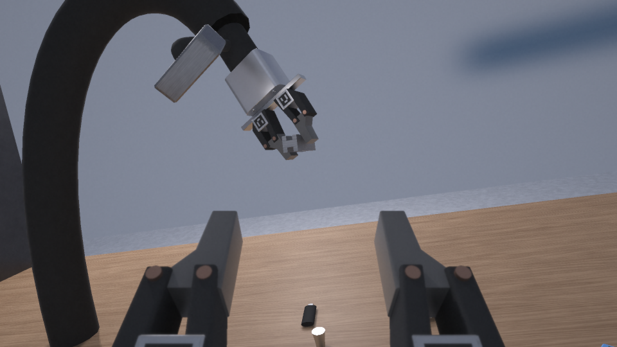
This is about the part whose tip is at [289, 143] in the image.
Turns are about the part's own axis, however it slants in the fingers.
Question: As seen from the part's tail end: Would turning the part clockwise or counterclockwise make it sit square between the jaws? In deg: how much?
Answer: 29 degrees clockwise
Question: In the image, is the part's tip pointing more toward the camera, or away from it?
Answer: toward
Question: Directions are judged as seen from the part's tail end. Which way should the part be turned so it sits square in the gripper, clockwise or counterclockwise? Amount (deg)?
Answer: 29 degrees clockwise
